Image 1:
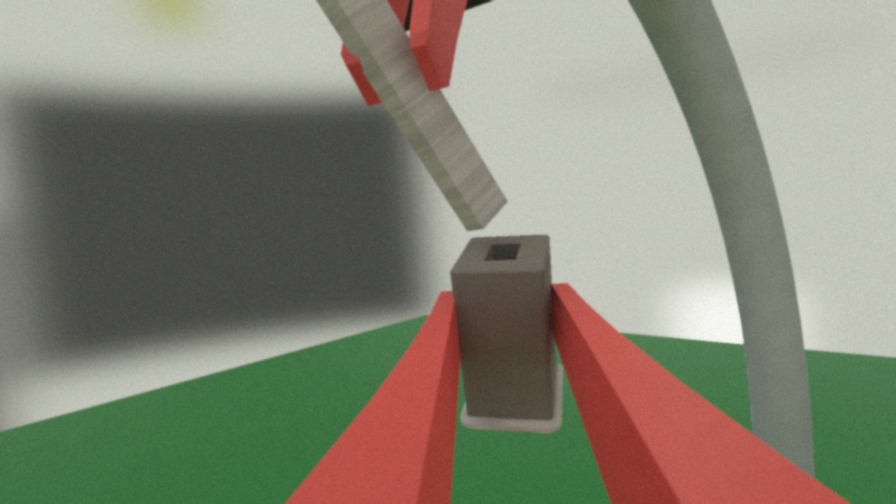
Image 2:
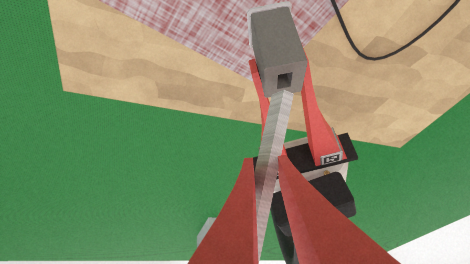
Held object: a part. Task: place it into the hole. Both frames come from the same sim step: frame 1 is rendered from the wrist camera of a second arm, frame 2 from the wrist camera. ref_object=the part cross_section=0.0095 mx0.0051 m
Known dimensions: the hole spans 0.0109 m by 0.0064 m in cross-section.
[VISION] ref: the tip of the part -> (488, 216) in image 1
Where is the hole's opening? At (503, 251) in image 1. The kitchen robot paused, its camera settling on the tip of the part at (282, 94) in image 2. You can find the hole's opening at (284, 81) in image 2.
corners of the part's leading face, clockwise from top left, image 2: (271, 94), (284, 89), (293, 93), (281, 98)
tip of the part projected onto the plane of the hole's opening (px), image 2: (278, 80)
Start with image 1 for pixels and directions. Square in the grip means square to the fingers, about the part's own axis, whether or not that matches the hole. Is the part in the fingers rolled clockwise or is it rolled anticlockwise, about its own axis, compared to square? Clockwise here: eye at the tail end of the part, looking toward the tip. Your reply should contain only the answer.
clockwise
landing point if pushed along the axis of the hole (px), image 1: (491, 249)
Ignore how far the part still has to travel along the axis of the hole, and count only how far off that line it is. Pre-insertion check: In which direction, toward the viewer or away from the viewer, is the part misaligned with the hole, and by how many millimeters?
Away from the viewer, 2 mm
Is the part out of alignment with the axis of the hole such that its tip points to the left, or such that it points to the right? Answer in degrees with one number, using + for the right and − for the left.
25
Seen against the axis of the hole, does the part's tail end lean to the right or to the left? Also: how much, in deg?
25° left
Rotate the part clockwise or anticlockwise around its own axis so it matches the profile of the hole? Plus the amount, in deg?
32° anticlockwise
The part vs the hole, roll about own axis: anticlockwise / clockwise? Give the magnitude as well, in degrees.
32° clockwise
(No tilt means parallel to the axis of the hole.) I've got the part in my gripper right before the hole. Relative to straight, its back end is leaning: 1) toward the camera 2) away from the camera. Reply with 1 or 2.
1
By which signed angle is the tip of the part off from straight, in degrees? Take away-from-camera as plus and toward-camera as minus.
+8°
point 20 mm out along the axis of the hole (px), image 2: (295, 119)
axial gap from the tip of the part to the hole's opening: 7 mm
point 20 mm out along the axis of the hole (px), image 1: (494, 156)
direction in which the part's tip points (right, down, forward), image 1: [0.53, 0.77, 0.35]
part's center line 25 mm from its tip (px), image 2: (270, 149)
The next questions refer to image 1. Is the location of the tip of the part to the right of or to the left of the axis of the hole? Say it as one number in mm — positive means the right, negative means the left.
-2
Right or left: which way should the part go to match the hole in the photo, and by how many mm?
Right, 2 mm
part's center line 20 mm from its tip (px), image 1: (436, 135)
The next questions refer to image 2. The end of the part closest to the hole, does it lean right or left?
It leans right.
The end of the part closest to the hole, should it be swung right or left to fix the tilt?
It should be swung left.
